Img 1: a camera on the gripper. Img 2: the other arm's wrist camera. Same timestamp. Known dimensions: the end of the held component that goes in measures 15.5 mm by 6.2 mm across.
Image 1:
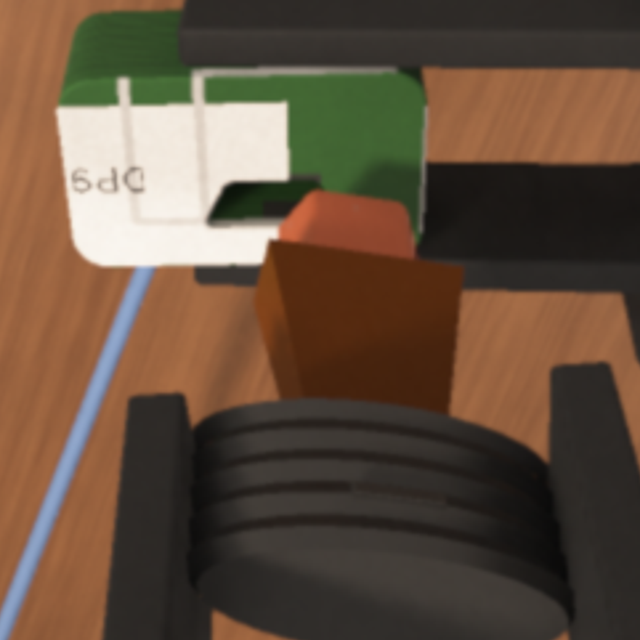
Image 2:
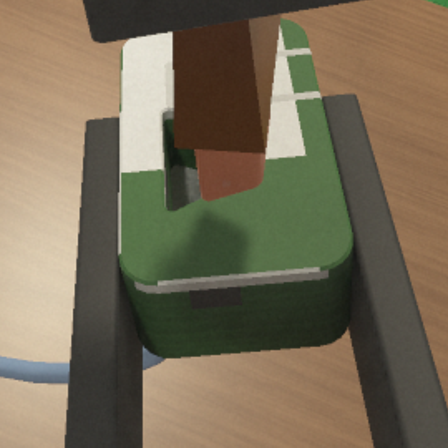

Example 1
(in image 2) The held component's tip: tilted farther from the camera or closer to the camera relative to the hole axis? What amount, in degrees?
0°
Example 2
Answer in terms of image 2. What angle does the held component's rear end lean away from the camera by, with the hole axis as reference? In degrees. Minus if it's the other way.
0
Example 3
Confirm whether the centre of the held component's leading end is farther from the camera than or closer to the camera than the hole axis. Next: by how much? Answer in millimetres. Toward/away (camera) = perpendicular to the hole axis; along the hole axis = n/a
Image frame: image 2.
closer, 8.8 mm
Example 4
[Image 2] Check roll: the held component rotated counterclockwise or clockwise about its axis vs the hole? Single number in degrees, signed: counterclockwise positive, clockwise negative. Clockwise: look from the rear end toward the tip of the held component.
-12
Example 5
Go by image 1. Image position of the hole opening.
[272, 205]
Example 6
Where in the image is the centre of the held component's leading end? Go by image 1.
[352, 217]
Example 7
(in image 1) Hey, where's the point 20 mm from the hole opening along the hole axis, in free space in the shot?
[273, 316]
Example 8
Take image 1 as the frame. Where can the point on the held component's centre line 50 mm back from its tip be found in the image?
[382, 588]
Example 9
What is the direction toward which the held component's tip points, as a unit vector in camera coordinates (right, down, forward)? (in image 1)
[0.01, -0.58, 0.81]
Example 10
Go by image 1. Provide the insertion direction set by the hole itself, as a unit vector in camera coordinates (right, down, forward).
[0.01, -0.58, 0.81]
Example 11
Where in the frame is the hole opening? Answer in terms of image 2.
[190, 154]
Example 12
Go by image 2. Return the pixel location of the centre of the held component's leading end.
[238, 147]
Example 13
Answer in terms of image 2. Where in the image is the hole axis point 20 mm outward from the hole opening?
[172, 36]
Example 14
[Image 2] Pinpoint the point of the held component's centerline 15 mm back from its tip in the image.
[229, 47]
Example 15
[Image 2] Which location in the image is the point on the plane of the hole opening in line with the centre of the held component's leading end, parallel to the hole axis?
[244, 207]
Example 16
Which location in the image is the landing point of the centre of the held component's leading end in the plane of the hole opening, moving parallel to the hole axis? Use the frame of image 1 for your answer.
[347, 162]
